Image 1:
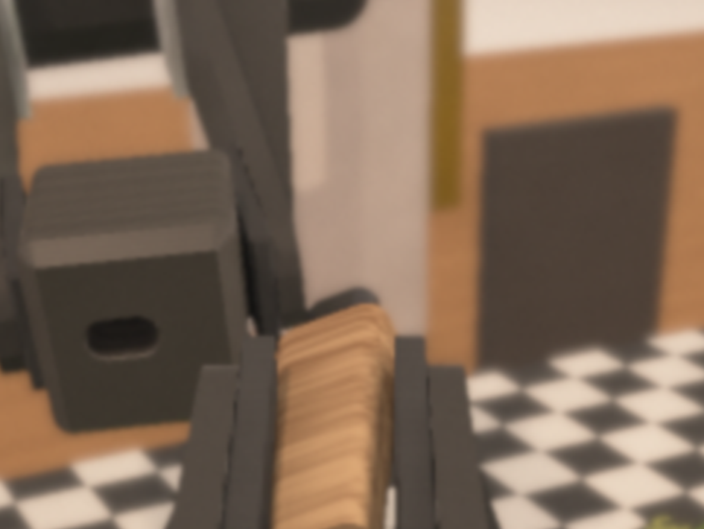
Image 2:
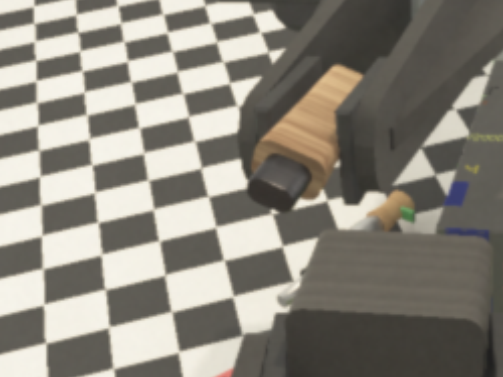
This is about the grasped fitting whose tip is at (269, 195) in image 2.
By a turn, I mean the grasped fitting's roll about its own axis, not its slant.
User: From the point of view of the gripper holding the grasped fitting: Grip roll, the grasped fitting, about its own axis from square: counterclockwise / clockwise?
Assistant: counterclockwise

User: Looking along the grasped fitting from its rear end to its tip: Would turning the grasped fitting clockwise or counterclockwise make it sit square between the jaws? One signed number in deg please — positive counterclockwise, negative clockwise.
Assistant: -22

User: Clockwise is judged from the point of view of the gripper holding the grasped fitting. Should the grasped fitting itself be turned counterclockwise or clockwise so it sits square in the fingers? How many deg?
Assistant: 22° clockwise

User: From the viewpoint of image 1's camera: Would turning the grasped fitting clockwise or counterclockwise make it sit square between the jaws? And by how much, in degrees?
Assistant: 22° clockwise
